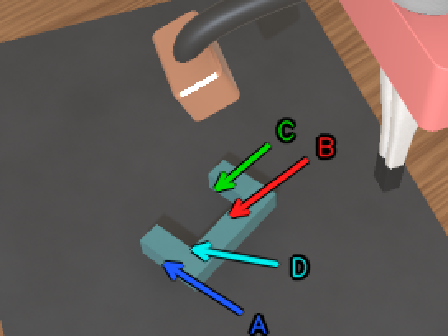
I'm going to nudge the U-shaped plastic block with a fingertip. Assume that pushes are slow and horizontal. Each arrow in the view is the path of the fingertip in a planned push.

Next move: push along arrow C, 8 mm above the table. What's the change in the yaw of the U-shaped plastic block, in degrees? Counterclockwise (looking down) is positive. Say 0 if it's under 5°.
11
